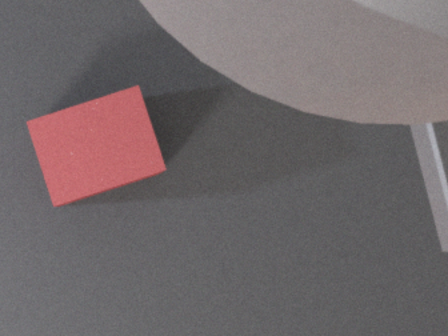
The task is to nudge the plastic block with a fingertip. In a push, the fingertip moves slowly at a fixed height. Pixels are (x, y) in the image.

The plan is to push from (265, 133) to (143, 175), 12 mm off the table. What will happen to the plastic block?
It slides, and turns clockwise by about 10° (seen from above).
